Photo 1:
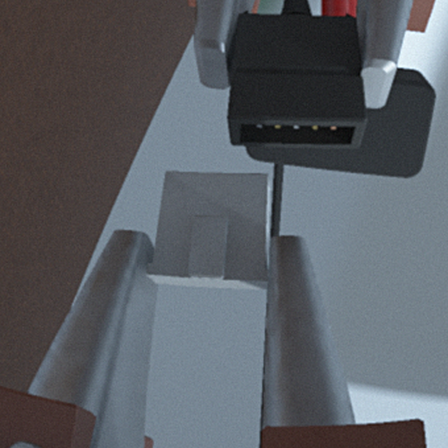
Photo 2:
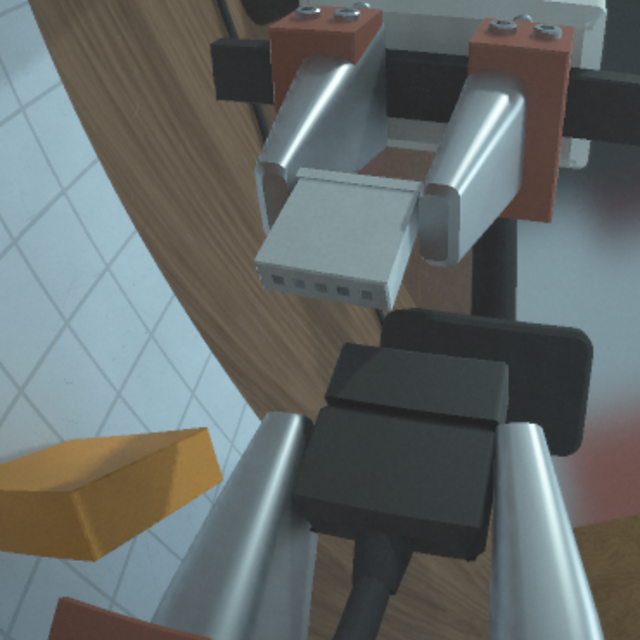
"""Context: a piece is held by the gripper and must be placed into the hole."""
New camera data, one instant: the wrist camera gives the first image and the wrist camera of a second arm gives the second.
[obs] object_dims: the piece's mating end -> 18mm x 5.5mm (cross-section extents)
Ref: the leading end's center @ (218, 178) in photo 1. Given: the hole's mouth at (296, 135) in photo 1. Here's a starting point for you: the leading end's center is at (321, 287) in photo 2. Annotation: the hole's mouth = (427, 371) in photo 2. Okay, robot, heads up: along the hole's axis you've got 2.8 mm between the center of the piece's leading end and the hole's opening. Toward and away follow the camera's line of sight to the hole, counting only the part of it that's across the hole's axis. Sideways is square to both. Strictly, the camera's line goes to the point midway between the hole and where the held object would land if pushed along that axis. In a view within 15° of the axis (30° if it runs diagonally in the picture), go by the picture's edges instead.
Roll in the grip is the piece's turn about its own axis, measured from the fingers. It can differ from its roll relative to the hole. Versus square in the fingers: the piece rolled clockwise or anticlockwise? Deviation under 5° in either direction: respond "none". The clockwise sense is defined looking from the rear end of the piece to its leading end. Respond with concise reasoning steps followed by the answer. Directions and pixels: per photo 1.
Across its leading end, its midline runs from (169, 177) to (269, 179)
Square in the fingers, that would run from (169, 177) to (269, 179)
So it's rolled about 0°
Answer: none
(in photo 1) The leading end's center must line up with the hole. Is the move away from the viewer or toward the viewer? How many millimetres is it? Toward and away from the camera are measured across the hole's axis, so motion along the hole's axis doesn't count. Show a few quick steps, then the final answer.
Leading end at (218, 178), hole at (296, 135)
Gap along the axis ≈ 2.8 mm
Pushed straight in, it lands at (219, 164)
Its miss has a component of 34.2 px away from the viewer
Scale that way ≈ 2.82 px/mm
Offset = 34.2 / 2.82 = 12.1 mm
Answer: toward, 12.1 mm
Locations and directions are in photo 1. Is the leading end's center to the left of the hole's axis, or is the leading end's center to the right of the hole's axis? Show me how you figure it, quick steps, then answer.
Leading end at (218, 178), hole at (296, 135)
Gap along the axis ≈ 2.8 mm
Pushed straight in, it lands at (219, 164)
Its miss has a component of 75.0 px to the left
Scale that way ≈ 5.92 px/mm
Offset = 75.0 / 5.92 = 12.7 mm
Answer: left
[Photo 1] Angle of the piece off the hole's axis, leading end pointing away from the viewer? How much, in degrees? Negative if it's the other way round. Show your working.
Leading end at (218, 178)
10 mm back along its center line: (213, 231)
If it were straight, that would be at (213, 231)
The difference has a component of 0.0 px toward the viewer
At about 1.96 px/mm, that's 0.0 / 1.96 = 0.0 mm
Its rear end leans asin(0.0 / 10) = 0° that way
Answer: 0
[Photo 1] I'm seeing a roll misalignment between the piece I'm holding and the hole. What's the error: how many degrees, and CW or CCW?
3° CCW
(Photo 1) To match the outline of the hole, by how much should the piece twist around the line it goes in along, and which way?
Clockwise, 3°.
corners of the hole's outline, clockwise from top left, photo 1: (237, 123), (356, 126), (350, 144), (239, 142)
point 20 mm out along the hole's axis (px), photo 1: (296, 256)
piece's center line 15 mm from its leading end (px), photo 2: (355, 209)
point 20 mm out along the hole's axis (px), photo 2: (455, 262)
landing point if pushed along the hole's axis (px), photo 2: (313, 304)
